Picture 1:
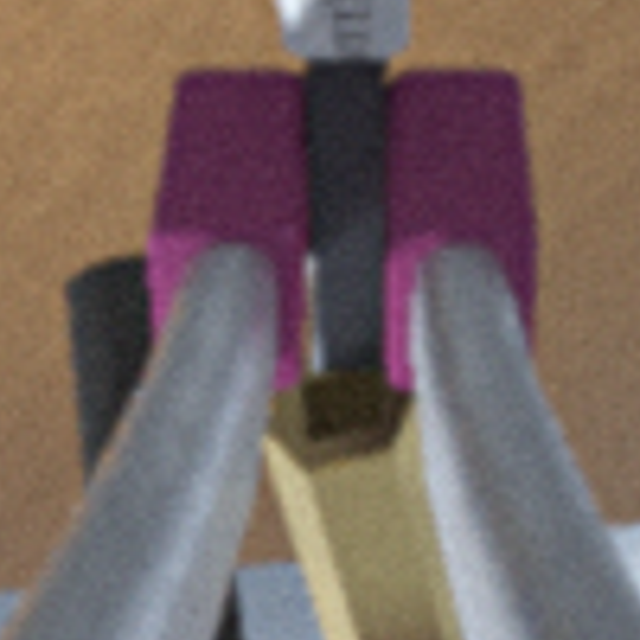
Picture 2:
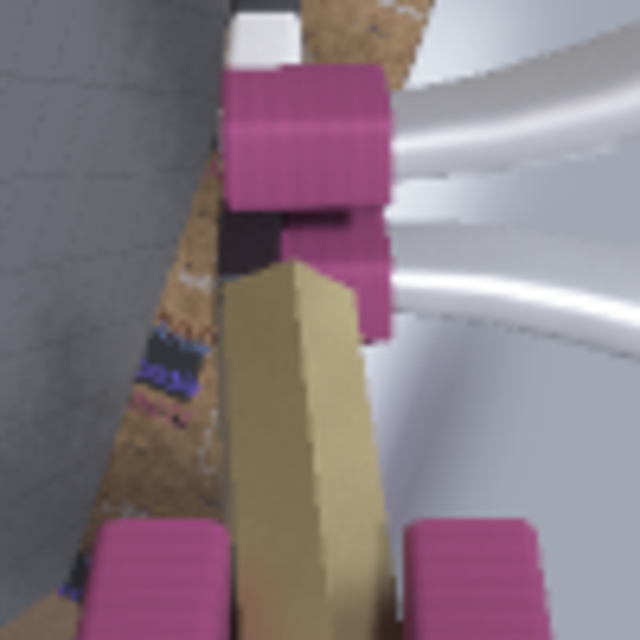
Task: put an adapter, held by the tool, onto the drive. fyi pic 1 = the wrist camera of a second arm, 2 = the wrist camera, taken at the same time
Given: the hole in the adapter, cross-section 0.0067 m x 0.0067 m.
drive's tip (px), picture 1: [351, 350]
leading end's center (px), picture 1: [341, 402]
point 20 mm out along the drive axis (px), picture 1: [353, 496]
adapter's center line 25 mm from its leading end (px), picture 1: [396, 596]
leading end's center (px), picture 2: [283, 314]
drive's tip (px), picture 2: [246, 310]
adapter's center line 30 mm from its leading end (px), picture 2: [306, 560]
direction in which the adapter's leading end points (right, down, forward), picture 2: [-0.08, -0.62, 0.78]
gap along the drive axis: 2.1 mm
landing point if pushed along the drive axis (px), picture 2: [283, 302]
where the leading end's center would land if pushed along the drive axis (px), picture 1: [341, 386]
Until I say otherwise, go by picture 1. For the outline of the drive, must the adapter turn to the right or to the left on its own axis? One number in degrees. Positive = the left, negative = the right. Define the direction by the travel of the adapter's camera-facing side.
+8
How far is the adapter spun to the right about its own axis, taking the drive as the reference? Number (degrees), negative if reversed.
+8
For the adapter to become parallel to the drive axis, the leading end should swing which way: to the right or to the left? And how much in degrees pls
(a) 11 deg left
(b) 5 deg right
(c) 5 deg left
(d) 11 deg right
d
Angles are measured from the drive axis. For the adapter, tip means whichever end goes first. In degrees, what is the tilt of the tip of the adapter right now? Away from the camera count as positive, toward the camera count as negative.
+5°
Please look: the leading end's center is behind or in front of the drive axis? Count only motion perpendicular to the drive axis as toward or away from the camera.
in front
